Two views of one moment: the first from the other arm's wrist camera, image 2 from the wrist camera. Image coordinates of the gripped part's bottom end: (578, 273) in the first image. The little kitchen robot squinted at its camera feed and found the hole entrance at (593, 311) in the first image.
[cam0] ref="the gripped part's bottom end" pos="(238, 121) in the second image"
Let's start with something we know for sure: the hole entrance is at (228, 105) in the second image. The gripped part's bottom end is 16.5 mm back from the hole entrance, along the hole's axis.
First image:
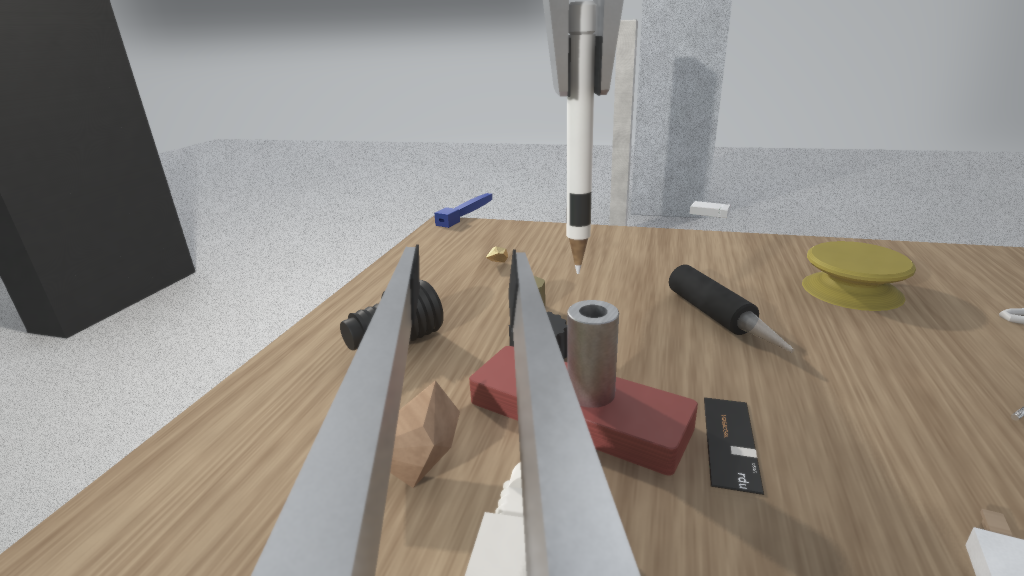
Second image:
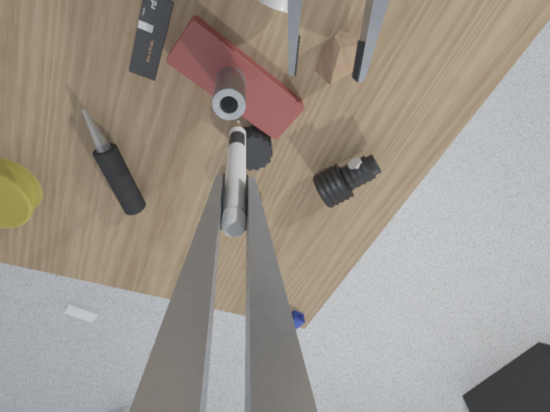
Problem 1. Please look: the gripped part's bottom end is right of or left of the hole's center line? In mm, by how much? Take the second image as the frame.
Right, 6.3 mm
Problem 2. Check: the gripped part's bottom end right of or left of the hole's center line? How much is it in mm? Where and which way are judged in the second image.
Right, 6.3 mm
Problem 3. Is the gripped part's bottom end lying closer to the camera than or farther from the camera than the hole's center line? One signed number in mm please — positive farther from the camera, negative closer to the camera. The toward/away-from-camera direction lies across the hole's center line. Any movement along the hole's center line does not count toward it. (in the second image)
2.5
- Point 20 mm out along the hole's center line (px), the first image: (594, 267)
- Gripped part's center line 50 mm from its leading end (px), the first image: (579, 150)
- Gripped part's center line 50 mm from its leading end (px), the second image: (236, 165)
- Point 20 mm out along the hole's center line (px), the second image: (227, 118)
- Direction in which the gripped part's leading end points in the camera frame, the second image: [-0.05, -0.61, 0.79]
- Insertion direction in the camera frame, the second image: [-0.05, -0.61, 0.79]
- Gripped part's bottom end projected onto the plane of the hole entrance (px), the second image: (238, 109)
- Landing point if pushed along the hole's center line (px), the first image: (577, 308)
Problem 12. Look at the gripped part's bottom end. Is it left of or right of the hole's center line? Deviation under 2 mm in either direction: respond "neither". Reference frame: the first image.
Left
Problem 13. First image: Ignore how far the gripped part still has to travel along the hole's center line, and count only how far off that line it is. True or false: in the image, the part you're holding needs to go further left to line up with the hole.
False
